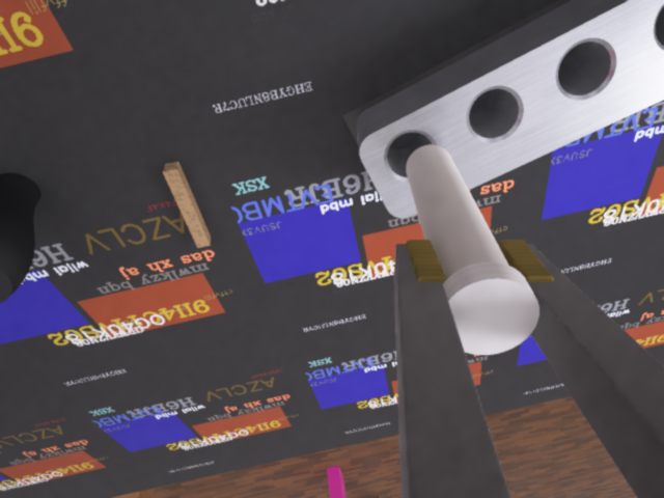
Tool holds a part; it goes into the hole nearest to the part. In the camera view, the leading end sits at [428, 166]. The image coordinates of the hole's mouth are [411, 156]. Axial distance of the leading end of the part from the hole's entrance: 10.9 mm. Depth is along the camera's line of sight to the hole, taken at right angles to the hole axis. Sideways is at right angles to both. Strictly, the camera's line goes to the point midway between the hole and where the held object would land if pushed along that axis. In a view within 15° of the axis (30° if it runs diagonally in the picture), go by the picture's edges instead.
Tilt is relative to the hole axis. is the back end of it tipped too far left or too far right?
left
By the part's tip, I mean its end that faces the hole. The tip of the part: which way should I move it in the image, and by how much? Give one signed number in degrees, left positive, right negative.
2°
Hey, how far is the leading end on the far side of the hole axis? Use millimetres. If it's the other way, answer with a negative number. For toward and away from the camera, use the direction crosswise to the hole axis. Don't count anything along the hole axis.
+3.5
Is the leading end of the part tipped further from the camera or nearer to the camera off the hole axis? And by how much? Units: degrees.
nearer, 1°
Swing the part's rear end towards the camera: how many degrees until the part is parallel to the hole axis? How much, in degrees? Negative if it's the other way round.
+1
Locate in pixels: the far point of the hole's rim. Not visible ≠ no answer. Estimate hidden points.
[420, 176]
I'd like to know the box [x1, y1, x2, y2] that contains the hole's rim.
[387, 133, 435, 178]
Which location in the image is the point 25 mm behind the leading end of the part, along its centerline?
[438, 190]
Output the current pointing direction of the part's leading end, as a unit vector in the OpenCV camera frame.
[0.02, -0.50, 0.86]
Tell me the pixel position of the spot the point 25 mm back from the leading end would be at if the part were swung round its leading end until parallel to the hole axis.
[439, 188]
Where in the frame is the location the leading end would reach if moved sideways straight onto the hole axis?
[414, 164]
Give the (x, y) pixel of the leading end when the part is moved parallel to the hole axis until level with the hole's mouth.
[424, 158]
